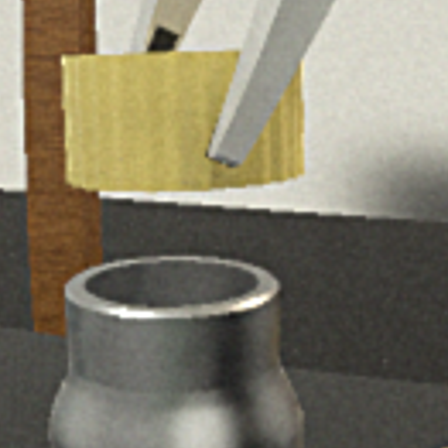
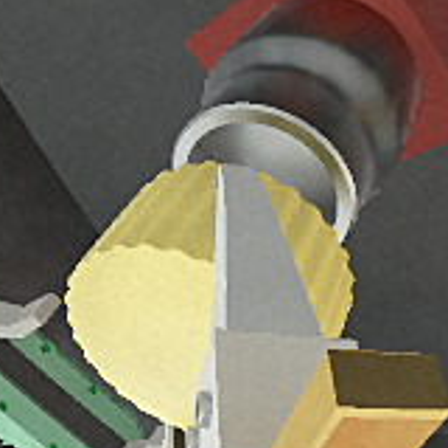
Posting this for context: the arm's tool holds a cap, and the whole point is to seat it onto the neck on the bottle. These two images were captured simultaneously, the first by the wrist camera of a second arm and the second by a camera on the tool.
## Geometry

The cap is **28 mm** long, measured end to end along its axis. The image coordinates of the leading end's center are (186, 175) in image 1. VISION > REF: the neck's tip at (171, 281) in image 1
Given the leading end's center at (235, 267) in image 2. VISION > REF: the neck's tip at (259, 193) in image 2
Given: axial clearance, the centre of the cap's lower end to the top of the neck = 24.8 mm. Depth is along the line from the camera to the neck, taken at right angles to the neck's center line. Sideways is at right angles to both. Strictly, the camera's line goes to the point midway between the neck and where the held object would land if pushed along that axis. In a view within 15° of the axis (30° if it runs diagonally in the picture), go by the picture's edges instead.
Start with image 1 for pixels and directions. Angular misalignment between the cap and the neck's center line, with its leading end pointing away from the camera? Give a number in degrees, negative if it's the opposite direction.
-3
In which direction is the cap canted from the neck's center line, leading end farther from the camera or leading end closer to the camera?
closer
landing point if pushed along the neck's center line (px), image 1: (188, 280)
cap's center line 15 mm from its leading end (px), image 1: (184, 110)
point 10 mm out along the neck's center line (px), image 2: (244, 217)
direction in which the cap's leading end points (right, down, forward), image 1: [0.02, 0.99, 0.11]
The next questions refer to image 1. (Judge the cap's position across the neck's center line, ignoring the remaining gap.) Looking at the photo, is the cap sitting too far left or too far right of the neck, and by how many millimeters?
Too far right, 3.9 mm
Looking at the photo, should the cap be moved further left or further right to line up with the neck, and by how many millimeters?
Further left, 3.9 mm
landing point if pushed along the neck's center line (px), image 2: (272, 202)
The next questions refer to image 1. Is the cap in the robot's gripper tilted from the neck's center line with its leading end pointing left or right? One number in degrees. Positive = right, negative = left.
+1
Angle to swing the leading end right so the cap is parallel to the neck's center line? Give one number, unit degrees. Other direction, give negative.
-1
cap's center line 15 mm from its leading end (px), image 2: (209, 311)
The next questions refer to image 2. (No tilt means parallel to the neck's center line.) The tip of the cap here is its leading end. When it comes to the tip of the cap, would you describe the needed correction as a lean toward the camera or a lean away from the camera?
Toward
